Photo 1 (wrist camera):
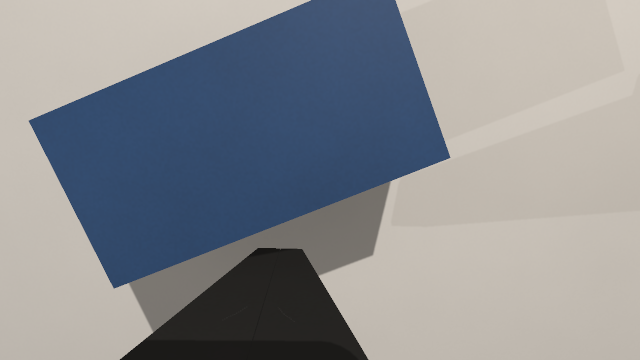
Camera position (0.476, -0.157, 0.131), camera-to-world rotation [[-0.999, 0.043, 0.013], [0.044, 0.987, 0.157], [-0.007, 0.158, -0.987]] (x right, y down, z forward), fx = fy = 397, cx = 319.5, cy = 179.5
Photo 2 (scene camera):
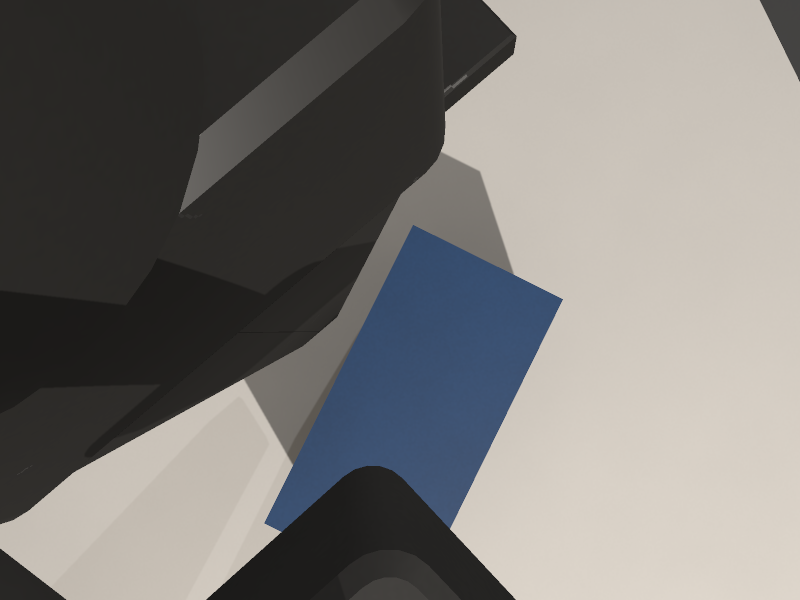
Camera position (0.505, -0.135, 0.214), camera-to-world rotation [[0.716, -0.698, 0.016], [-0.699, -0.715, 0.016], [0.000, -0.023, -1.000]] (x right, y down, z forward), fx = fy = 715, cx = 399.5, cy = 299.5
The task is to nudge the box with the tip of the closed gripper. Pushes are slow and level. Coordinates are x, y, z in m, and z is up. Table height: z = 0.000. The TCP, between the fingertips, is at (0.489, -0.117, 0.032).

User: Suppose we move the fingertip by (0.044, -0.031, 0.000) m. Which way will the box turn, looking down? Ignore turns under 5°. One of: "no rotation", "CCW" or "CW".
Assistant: CW

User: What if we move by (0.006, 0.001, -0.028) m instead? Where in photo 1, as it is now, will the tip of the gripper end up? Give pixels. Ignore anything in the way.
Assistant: (273, 244)
